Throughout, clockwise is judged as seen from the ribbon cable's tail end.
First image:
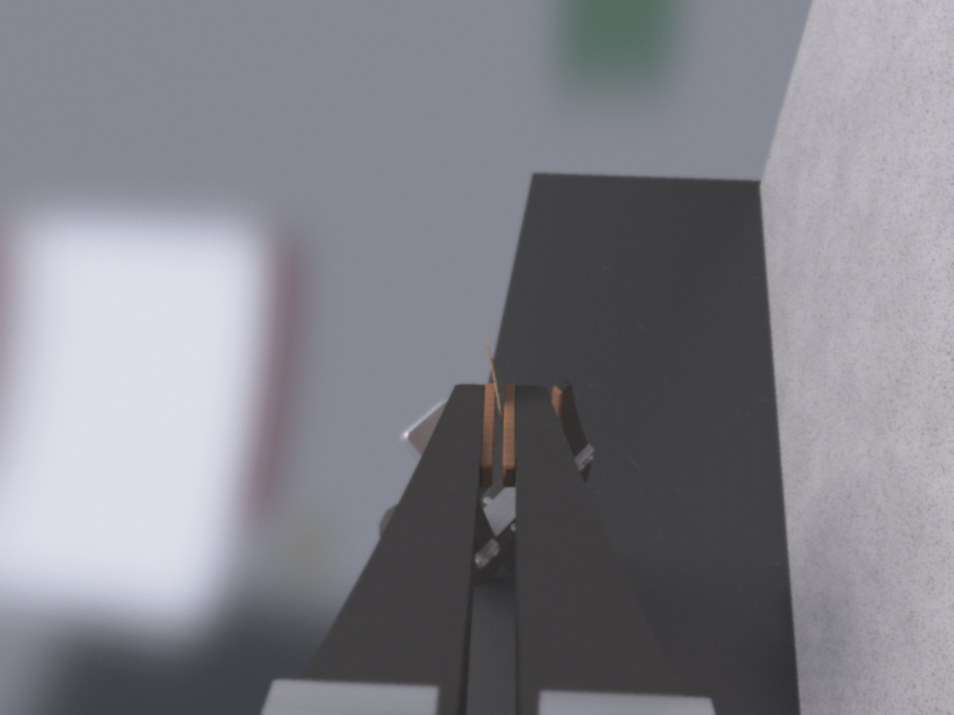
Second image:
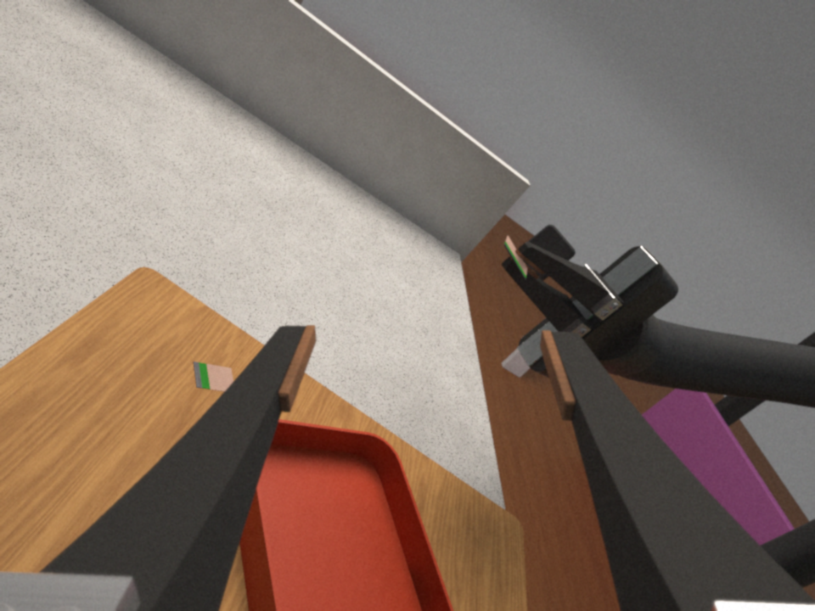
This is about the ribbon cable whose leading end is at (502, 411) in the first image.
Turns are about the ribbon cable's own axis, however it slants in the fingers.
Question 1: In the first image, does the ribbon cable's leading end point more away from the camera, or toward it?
Away
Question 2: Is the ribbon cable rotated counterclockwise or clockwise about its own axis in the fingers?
Counterclockwise
